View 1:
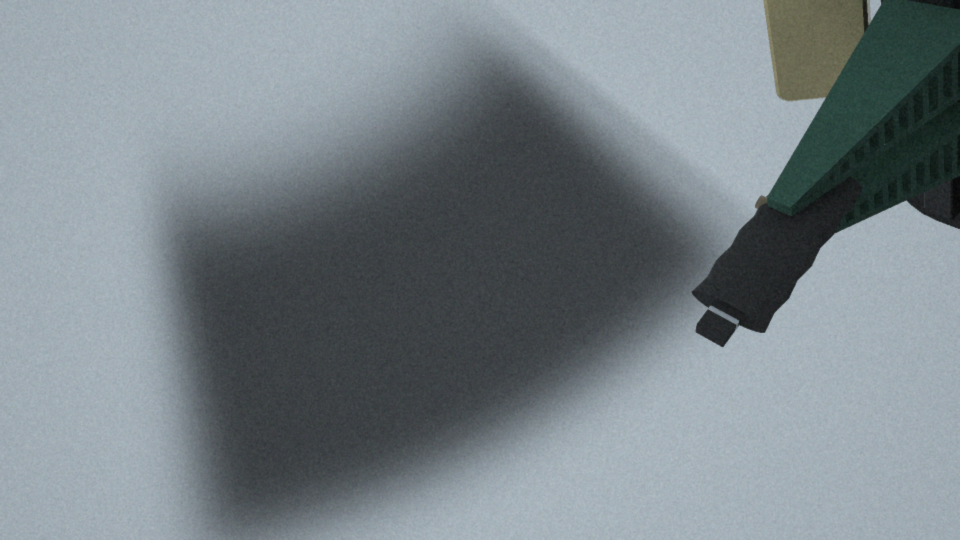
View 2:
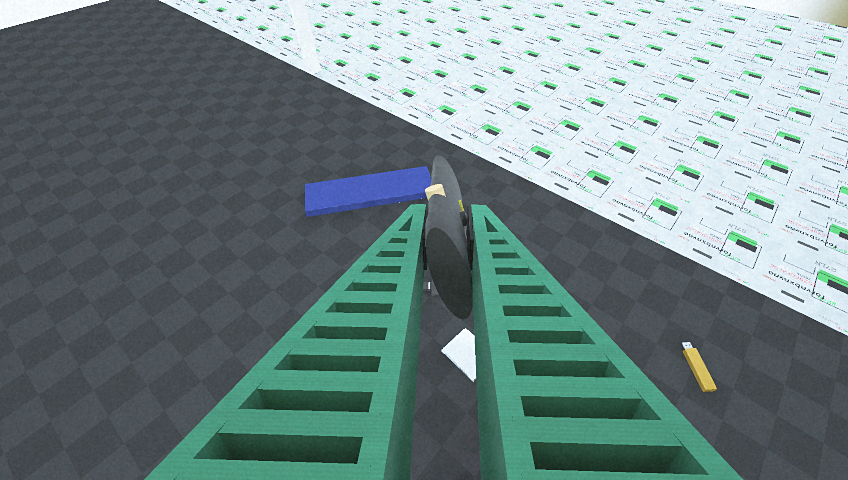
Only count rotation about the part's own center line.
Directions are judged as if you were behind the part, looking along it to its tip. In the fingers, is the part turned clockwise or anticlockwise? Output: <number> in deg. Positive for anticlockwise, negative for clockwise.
+18

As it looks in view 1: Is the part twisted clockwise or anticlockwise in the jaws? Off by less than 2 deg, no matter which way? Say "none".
clockwise
